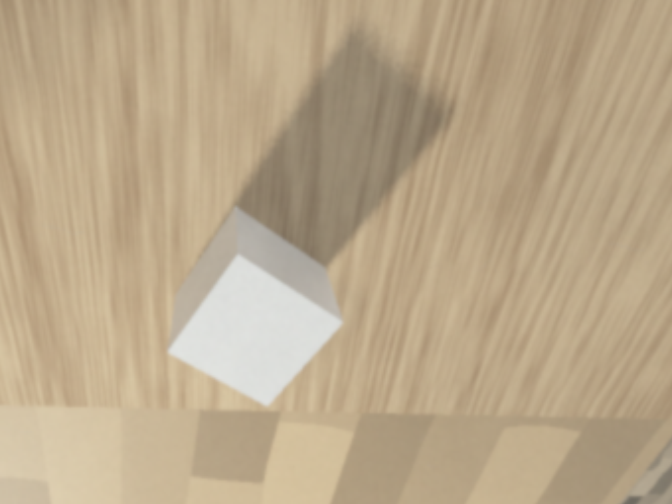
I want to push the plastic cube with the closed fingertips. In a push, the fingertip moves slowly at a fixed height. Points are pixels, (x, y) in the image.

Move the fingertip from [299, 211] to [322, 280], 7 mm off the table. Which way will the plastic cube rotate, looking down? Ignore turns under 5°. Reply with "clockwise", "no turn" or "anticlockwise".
clockwise
